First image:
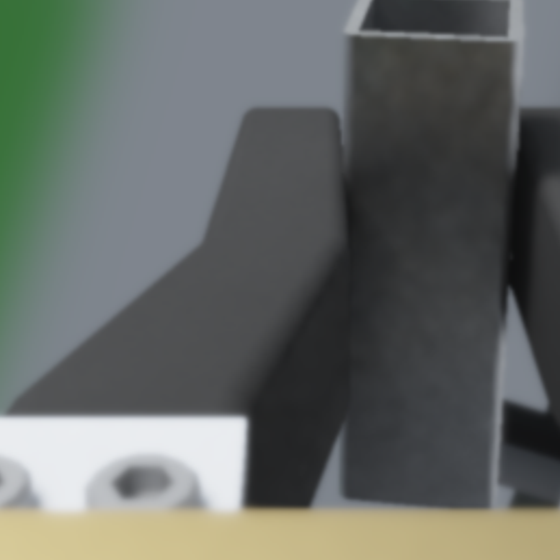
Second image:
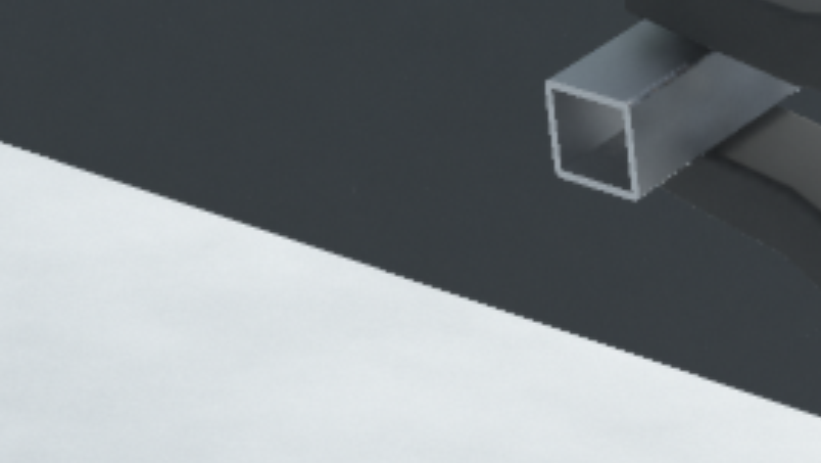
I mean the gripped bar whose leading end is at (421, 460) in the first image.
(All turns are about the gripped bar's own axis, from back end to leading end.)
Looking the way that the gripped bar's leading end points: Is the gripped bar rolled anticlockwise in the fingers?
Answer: No

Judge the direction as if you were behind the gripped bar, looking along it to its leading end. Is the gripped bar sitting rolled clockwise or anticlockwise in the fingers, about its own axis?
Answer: Clockwise

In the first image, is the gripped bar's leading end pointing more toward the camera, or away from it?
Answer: Away
